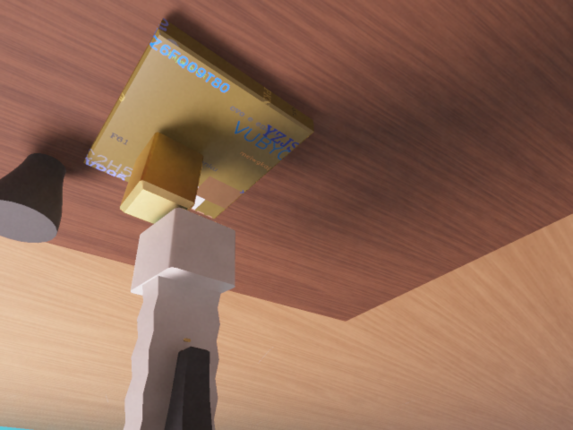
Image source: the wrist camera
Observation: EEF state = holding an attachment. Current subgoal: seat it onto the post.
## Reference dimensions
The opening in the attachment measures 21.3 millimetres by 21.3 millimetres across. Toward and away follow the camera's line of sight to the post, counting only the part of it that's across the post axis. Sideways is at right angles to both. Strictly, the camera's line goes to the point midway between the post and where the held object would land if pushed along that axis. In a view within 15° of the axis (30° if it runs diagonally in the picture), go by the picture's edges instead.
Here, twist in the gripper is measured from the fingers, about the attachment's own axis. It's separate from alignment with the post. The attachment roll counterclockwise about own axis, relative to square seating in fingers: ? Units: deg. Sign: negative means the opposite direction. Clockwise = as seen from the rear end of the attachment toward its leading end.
-7
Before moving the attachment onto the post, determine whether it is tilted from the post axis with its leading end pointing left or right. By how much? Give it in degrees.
5 deg left
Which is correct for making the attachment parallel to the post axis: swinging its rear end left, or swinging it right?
Left
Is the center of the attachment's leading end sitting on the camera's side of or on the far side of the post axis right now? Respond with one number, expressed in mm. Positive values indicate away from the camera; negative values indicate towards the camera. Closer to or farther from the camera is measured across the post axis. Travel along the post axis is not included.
+5.4
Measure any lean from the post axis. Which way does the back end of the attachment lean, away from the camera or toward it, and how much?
Away from the camera, 3 degrees.
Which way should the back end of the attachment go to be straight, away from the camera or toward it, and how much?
Toward the camera, 3 degrees.
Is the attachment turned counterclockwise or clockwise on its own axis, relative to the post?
Clockwise
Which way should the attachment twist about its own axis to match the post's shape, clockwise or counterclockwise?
Counterclockwise
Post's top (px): [155, 210]
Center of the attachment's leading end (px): [188, 233]
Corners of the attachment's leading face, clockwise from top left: [138, 235], [177, 205], [237, 230], [196, 254]
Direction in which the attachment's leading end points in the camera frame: [-0.07, -0.83, 0.56]
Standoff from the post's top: 3.5 mm
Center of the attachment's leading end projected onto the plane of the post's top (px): [189, 225]
